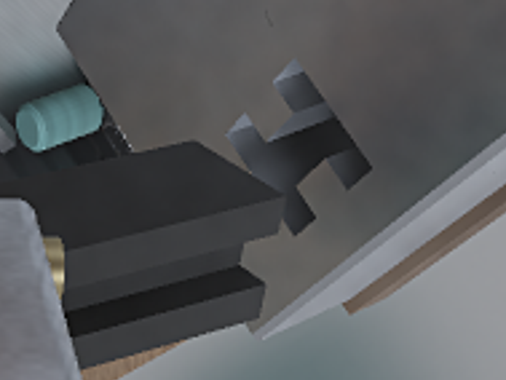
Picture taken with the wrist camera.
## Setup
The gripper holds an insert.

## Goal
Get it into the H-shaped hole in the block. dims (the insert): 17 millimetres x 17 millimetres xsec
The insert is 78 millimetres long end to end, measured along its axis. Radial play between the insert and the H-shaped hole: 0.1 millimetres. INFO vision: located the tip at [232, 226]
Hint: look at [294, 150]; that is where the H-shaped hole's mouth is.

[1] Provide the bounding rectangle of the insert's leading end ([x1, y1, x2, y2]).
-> [187, 149, 282, 304]

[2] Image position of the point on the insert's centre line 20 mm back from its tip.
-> [99, 260]

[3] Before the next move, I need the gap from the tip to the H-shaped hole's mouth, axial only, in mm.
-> 13.6 mm

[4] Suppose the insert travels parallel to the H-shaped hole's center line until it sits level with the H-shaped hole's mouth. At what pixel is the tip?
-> [309, 195]

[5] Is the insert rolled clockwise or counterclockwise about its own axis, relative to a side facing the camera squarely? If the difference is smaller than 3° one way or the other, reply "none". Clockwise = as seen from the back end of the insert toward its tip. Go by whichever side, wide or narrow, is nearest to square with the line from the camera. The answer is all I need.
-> clockwise

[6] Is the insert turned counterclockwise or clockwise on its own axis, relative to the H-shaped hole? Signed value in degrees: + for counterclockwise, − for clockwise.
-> 33

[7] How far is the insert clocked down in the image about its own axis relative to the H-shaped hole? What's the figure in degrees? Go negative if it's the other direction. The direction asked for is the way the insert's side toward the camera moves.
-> -33

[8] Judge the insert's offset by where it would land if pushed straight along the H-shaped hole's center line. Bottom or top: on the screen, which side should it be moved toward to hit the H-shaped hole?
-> top

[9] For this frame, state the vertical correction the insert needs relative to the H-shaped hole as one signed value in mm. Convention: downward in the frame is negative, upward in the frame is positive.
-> +6.2 mm

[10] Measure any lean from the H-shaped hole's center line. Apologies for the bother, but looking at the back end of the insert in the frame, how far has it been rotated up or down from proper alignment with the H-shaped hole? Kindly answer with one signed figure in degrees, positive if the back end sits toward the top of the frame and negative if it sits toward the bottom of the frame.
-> +6°

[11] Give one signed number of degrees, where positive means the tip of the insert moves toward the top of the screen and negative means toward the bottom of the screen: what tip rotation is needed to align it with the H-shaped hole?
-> 6

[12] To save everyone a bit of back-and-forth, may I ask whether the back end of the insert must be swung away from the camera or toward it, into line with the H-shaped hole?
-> Toward

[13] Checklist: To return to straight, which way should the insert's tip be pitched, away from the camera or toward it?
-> The tip should be pitched 2° away from the camera.
